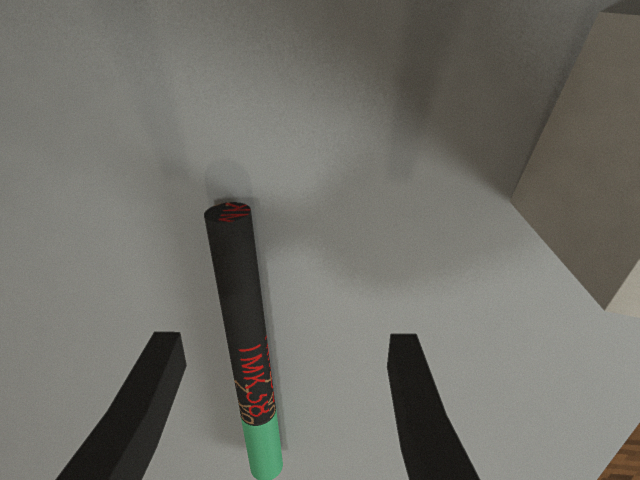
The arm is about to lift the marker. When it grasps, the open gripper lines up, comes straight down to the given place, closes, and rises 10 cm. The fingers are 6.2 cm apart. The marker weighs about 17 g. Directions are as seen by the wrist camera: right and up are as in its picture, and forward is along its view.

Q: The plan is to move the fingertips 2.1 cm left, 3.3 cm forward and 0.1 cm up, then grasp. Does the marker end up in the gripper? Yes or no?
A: No

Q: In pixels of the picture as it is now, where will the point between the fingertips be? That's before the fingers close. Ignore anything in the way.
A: (238, 325)

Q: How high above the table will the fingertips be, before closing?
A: 1.5 cm

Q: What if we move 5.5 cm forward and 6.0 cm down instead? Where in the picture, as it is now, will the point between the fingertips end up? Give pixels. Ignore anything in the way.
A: (295, 458)
